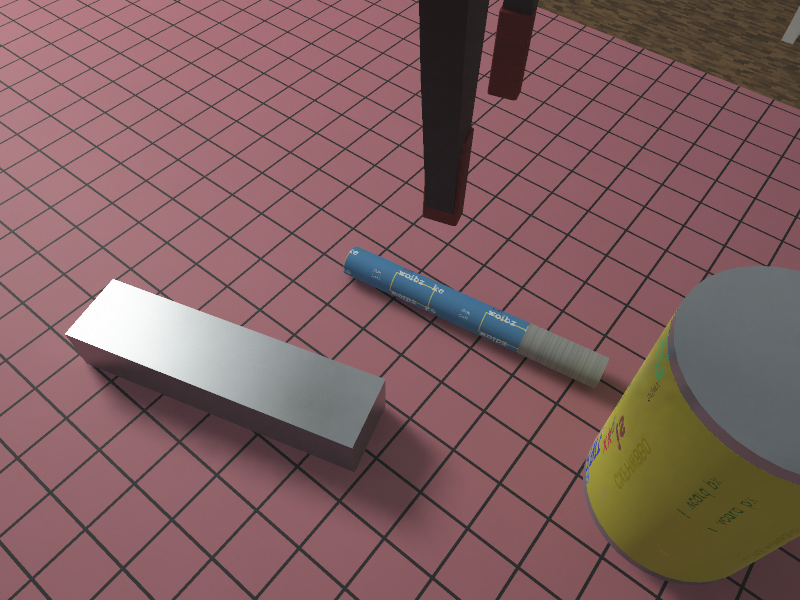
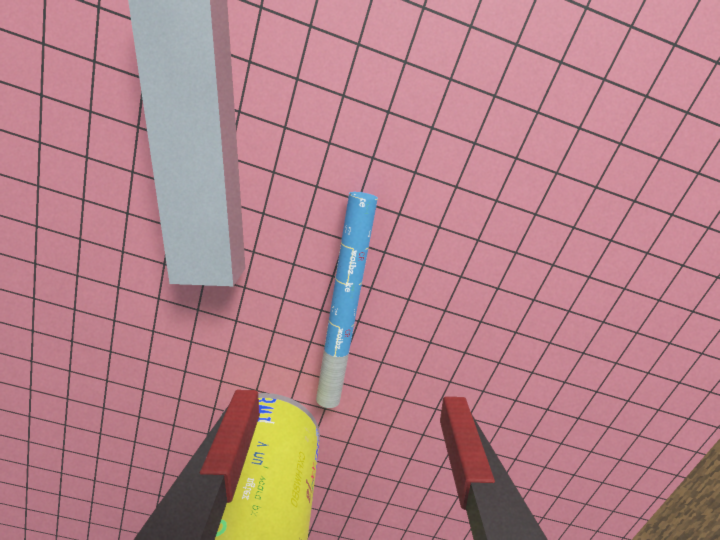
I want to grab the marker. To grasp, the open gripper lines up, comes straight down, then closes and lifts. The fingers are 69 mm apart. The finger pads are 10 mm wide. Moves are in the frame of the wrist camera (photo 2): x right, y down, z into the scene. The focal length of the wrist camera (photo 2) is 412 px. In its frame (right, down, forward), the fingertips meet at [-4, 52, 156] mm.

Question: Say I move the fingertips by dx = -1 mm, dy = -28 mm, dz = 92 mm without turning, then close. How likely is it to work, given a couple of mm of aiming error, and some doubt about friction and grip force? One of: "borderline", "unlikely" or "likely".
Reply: borderline

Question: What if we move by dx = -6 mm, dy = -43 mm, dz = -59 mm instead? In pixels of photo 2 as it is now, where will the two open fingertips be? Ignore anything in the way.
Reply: [172, 301] and [465, 311]

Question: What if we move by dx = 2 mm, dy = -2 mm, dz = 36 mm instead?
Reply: [282, 374] and [430, 379]
